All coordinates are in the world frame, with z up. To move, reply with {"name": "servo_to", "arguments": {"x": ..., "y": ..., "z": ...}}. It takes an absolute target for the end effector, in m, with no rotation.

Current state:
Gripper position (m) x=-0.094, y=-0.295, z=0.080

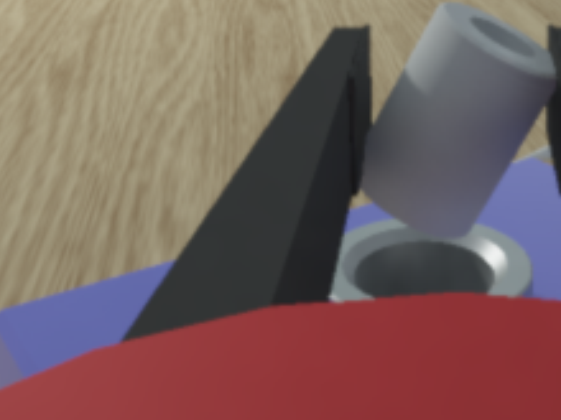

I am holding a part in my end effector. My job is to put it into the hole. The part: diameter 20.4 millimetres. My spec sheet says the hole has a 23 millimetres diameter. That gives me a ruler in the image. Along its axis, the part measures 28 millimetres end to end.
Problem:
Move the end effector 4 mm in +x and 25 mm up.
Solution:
{"name": "servo_to", "arguments": {"x": -0.090, "y": -0.295, "z": 0.105}}
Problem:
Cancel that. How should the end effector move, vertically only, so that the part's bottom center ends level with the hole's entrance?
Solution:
{"name": "servo_to", "arguments": {"x": -0.094, "y": -0.295, "z": 0.063}}
